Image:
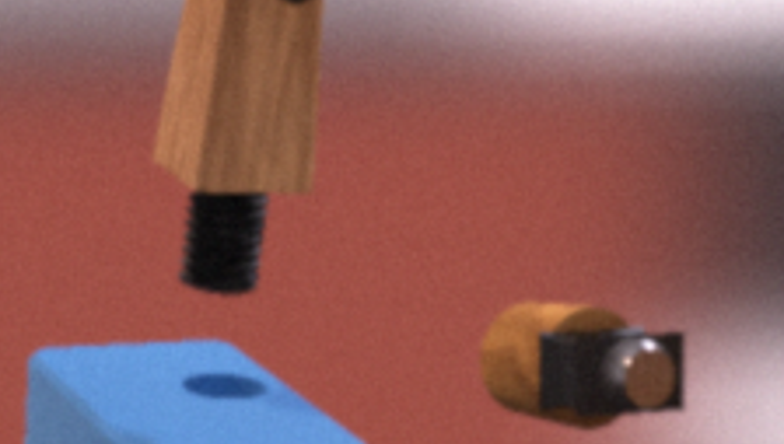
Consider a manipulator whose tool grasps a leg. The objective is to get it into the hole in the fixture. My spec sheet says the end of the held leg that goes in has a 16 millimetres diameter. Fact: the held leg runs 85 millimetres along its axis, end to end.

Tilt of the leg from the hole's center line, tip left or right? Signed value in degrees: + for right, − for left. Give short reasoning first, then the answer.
Tip at (217, 283)
50 mm back along its center line: (250, 31)
If it were straight, that would be at (234, 27)
The difference has a component of 16.5 px right
At about 5.3 px/mm, that's 16.5 / 5.3 = 3.1 mm
Its back end leans asin(3.1 / 50) = 4° that way, so its tip points left
=> -4
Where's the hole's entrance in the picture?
(224, 386)
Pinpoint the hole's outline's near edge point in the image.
(223, 399)
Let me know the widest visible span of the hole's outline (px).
86 px
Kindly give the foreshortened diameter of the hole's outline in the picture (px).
25 px
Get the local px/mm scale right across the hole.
5.1
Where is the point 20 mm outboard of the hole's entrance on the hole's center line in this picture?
(231, 288)
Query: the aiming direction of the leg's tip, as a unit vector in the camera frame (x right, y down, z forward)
[-0.13, 0.95, 0.27]
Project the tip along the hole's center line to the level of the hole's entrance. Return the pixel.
(211, 385)
